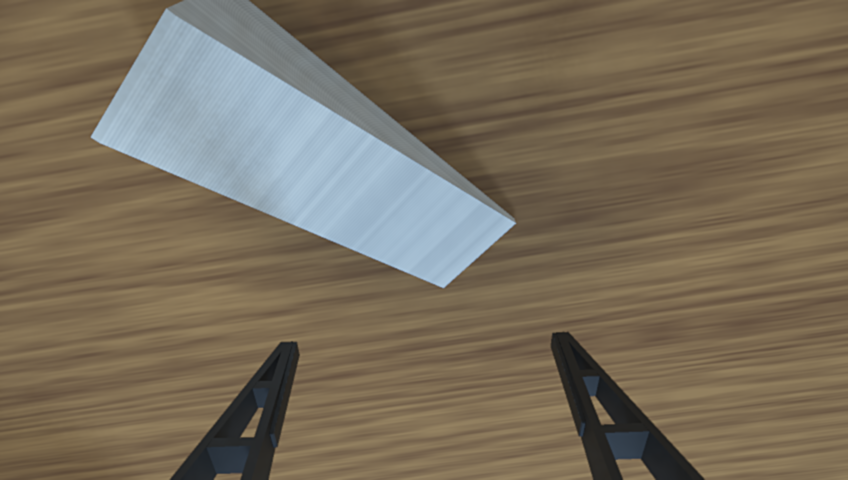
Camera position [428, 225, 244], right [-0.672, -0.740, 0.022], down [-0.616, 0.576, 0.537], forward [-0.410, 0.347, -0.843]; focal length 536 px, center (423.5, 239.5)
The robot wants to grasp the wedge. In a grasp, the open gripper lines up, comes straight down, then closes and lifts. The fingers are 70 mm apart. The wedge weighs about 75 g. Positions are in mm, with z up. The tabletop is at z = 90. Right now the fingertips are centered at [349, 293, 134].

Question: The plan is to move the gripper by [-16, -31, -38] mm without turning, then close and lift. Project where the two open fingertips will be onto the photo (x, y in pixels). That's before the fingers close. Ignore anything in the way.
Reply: [418, 245] and [631, 238]

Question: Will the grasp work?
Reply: No.

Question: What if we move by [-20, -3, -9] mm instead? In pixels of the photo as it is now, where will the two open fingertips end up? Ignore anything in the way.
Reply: [360, 356] and [589, 348]

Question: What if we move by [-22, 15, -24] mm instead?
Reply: [330, 353] and [535, 346]

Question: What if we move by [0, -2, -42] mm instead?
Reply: [323, 258] and [527, 251]

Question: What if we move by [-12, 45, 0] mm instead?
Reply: [233, 440] and [454, 432]

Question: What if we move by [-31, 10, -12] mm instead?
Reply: [357, 388] and [571, 381]

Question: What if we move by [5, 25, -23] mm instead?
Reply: [249, 327] and [463, 320]

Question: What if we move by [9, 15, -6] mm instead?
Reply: [244, 343] and [487, 334]
